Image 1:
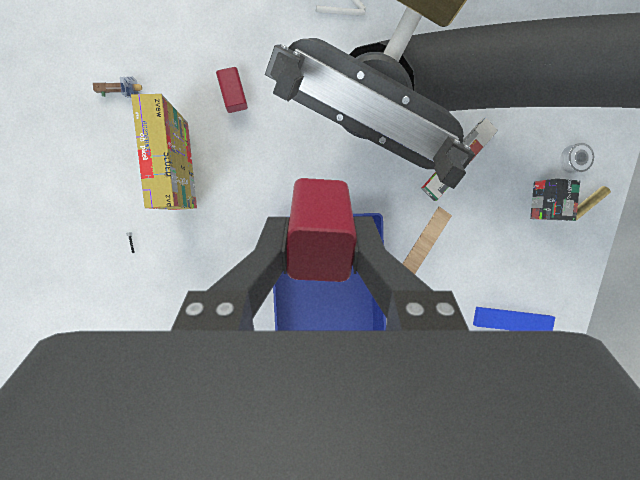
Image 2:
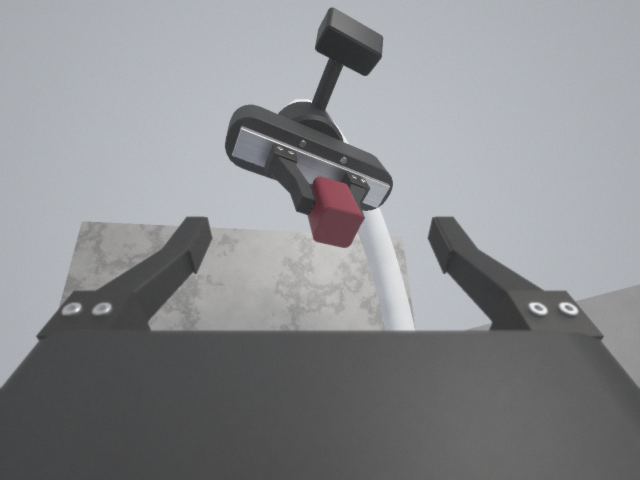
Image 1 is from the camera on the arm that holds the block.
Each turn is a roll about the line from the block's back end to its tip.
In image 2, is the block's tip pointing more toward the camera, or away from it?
Toward
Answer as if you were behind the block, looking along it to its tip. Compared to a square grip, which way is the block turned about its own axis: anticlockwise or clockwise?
Clockwise
